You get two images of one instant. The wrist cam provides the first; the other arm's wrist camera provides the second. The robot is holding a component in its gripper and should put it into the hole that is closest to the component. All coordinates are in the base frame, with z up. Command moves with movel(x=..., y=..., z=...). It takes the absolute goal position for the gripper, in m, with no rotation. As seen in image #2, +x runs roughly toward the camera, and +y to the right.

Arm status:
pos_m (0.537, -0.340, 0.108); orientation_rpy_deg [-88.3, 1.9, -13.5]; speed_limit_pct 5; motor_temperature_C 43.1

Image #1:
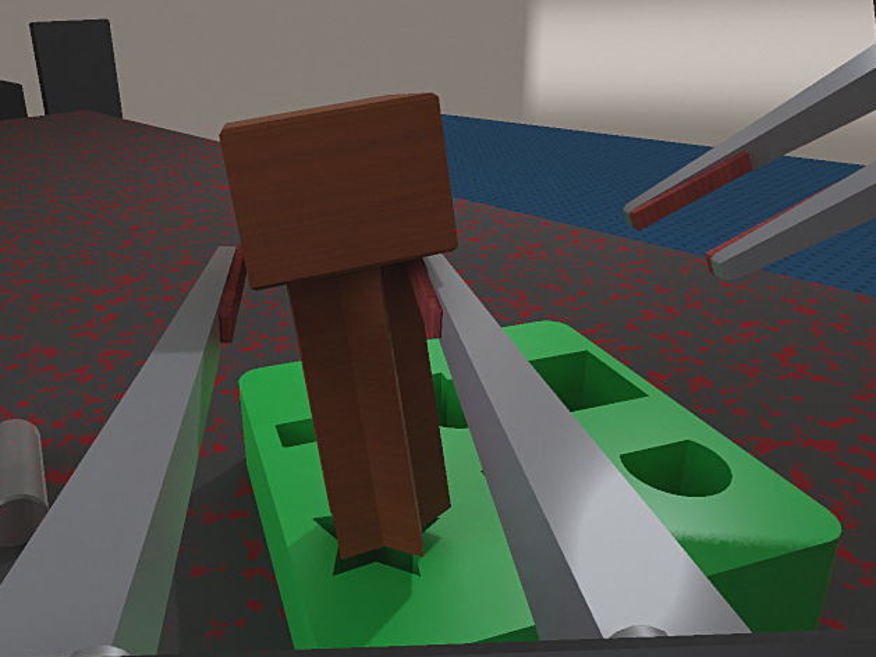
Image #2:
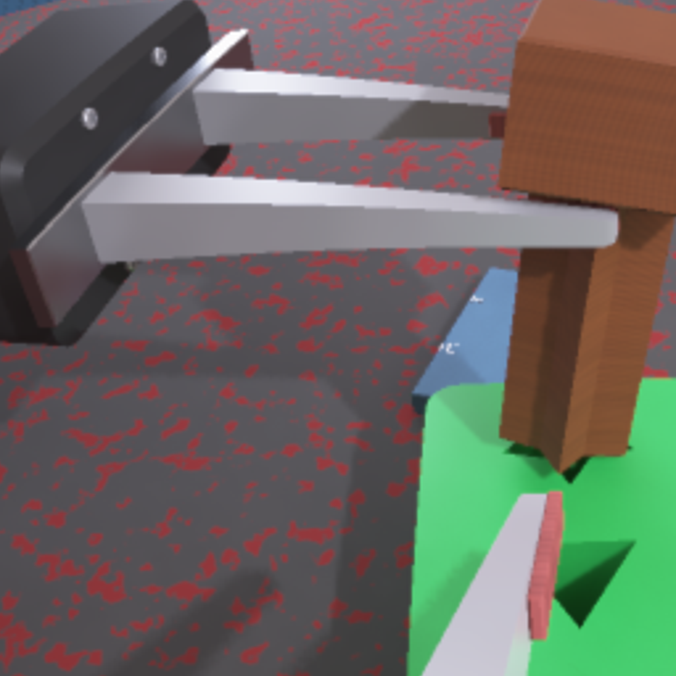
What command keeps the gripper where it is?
movel(x=0.537, y=-0.340, z=0.108)

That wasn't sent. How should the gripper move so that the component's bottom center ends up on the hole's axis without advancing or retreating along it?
movel(x=0.534, y=-0.339, z=0.108)
